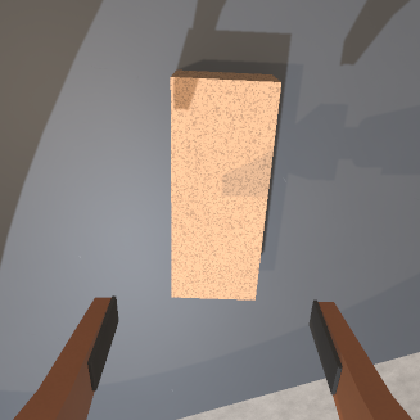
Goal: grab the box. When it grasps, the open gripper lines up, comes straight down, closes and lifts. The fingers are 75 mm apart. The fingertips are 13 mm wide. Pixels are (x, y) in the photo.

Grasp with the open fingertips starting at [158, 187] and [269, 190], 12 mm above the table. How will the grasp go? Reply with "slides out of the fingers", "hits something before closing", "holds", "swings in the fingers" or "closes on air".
holds
